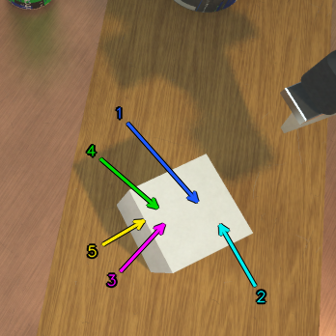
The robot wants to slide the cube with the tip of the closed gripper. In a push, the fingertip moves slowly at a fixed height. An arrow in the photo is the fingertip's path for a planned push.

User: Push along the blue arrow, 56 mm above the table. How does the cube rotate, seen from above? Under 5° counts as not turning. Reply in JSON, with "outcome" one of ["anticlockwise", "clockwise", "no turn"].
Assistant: {"outcome": "clockwise"}
